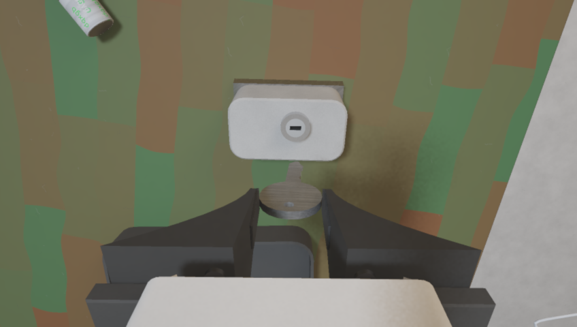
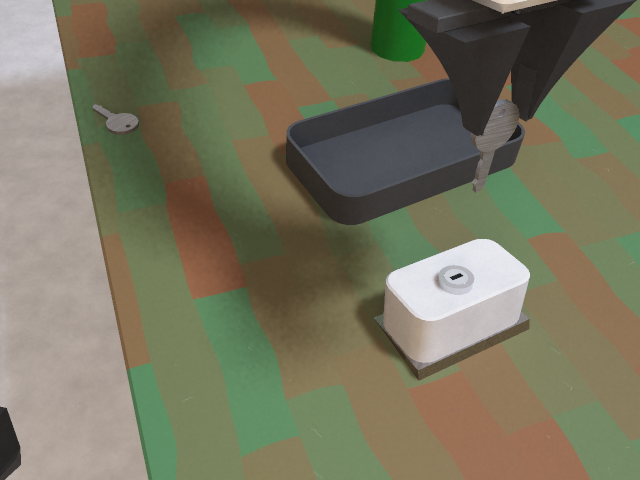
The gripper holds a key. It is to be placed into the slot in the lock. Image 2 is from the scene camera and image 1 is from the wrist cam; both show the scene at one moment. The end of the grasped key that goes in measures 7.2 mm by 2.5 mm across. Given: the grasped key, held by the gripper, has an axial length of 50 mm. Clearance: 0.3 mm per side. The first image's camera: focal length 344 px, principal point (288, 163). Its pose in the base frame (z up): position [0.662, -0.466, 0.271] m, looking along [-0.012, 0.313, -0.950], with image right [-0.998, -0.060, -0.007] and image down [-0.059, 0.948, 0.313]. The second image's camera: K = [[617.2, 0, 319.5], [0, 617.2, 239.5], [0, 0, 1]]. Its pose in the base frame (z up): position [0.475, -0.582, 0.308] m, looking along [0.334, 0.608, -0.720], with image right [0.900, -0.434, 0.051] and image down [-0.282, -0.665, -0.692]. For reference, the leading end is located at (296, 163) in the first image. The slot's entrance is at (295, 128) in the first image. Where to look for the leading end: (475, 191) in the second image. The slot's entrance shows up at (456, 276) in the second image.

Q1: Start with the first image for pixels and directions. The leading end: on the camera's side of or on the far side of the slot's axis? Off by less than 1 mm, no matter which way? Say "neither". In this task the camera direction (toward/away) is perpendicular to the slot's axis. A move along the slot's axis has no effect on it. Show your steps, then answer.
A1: The first image: leading end at (296, 163), slot at (295, 128)
The second image: leading end at (475, 191), slot at (456, 276)
Let g be the gap along the axis, d the offset away from the first image's camera, and s the offset to the right in the first image
s ≈ 0.3 mm
In the first image it looks 18.0 mm out along the axis: 0.36 g + 0.93 d = 18.0
In the second image it looks 44.1 mm out along the axis: 0.75 g + 0.45 d - 0.48 s = 44.1
Solving: g = 61.7 mm, d = -4.5 mm
=> camera's side

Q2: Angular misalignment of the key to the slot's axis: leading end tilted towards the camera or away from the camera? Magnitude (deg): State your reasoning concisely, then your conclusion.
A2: Leading end at (296, 163)
30 mm back along its center line: (291, 191)
If it were straight, that would be at (297, 195)
The difference has a component of 4.1 px towards the camera
At about 1.99 px/mm, that's 4.1 / 1.99 = 2.1 mm
Its tail end leans asin(2.1 / 30) = 4° that way, so its leading end points away from the camera
=> away, 4 degrees

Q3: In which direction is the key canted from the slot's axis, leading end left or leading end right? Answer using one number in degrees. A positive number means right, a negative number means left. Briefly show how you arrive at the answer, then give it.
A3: Leading end at (296, 163)
30 mm back along its center line: (291, 191)
If it were straight, that would be at (297, 195)
The difference has a component of 5.6 px left
At about 2.33 px/mm, that's 5.6 / 2.33 = 2.4 mm
Its tail end leans asin(2.4 / 30) = 5° that way, so its leading end points right
=> 5

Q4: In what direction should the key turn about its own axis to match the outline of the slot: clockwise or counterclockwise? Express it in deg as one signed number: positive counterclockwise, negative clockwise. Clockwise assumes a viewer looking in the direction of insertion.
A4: -1
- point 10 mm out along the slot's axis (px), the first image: (295, 133)
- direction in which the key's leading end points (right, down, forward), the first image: [0.09, -0.39, 0.92]
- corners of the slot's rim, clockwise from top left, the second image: (449, 277), (460, 272), (463, 276), (452, 280)
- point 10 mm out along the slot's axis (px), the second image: (458, 263)
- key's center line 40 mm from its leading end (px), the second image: (497, 120)
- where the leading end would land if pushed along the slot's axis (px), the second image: (460, 281)
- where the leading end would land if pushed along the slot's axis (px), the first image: (295, 122)
